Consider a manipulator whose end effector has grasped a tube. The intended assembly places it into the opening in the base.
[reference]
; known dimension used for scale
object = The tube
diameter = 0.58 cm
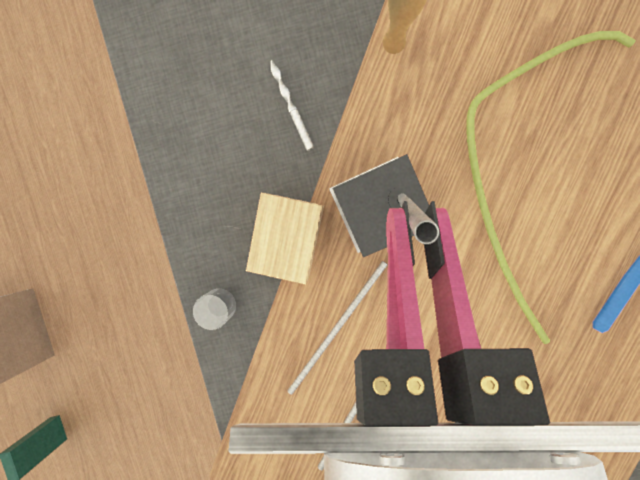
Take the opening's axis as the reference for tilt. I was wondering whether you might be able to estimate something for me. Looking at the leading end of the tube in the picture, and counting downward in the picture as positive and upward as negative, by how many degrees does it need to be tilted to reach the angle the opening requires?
+4°

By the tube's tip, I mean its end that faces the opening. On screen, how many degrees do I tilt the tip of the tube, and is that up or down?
4°, down

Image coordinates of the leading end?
[402, 198]

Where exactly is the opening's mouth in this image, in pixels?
[402, 199]

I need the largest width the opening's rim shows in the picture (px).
11 px

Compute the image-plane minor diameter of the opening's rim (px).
10 px

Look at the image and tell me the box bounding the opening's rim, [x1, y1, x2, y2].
[396, 194, 407, 204]

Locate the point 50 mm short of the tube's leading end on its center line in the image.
[406, 204]

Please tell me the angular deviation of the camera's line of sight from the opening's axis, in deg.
9 deg

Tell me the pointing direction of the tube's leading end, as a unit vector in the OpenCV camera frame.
[0.18, -0.16, 0.97]

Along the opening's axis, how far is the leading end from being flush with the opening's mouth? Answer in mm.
Can't tell exactly from nearly end-on: roughly 3 to 28 mm. A look from the side would help.

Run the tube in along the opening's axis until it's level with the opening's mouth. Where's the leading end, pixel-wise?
[400, 198]
